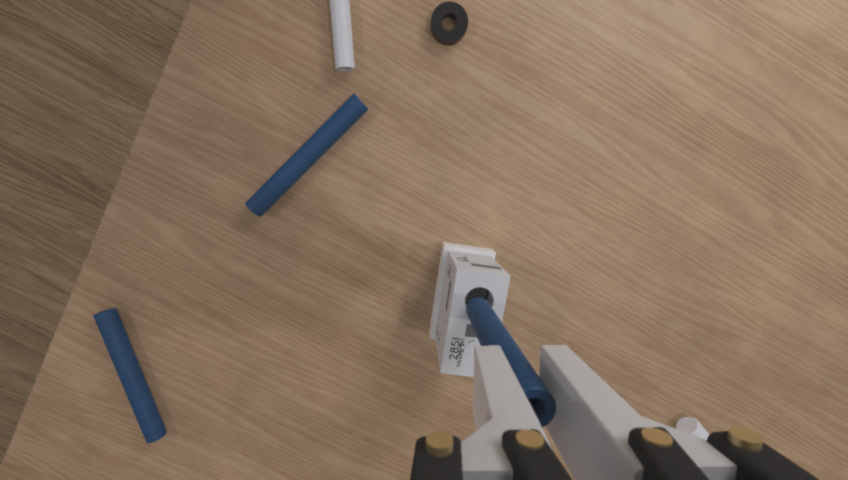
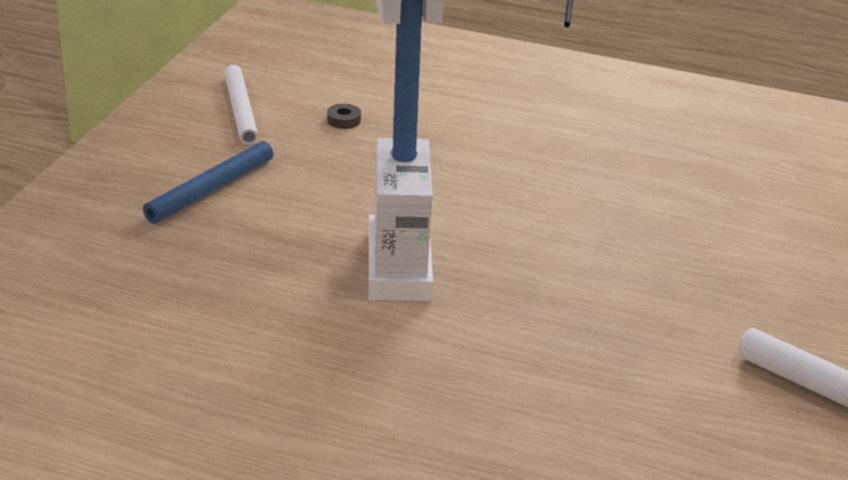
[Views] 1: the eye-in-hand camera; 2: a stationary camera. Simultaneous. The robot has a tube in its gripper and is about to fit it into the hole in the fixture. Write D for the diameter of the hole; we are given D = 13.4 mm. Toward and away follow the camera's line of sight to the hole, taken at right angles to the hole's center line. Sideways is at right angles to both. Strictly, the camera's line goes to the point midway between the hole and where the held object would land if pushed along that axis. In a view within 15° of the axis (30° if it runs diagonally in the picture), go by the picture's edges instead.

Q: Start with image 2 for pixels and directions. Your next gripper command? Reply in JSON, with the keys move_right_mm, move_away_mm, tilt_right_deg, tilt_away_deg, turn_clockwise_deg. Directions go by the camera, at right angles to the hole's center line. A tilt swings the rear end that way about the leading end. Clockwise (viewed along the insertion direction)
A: {"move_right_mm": -0.2, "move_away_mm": 3.9, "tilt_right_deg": 1, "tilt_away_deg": -2, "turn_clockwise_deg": 0}
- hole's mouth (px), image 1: (479,301)
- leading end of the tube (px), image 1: (478,309)
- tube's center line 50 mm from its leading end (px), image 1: (502,353)
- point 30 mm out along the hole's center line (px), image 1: (492,325)
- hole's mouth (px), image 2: (403,153)
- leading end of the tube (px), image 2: (404,156)
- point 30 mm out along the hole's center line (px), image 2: (406,96)
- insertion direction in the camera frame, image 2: [-0.05, 0.83, 0.55]
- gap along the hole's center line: 0.0004 m
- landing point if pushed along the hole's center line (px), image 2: (404,157)
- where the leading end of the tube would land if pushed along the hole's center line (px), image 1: (477,309)
